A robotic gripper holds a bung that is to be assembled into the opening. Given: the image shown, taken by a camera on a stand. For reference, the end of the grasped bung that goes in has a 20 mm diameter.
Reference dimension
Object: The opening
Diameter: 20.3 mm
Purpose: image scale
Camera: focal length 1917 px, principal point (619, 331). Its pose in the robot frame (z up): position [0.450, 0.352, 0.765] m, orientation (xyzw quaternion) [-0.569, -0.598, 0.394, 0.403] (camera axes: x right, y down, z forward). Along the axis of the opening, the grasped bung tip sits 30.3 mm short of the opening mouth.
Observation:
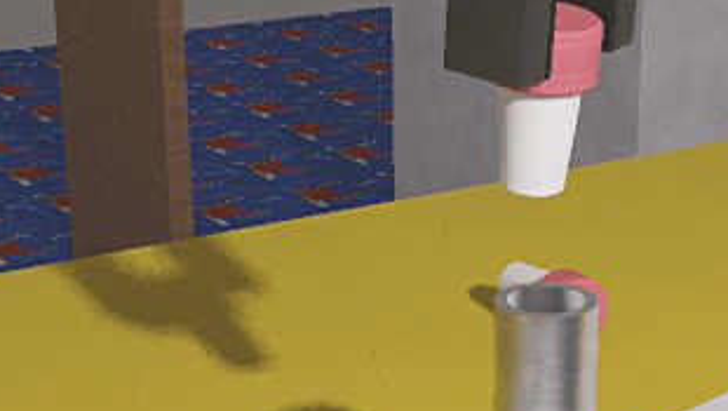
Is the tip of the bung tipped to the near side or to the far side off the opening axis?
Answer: Far side

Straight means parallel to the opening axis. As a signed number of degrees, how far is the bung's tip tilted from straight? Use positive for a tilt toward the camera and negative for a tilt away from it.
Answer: -4.2°

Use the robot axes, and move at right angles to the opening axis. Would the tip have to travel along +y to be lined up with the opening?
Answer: Yes

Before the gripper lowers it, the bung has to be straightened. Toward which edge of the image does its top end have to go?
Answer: Left

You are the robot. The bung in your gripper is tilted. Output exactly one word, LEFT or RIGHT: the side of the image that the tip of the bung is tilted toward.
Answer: LEFT

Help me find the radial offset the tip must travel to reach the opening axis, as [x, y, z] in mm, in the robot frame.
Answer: [1.5, 4.3, 0.0]
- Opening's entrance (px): (546, 299)
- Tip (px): (532, 184)
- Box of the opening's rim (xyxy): [507, 286, 586, 313]
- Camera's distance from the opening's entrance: 49.2 cm
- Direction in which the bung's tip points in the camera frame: [-0.10, 0.90, 0.43]
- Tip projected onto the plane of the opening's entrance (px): (530, 296)
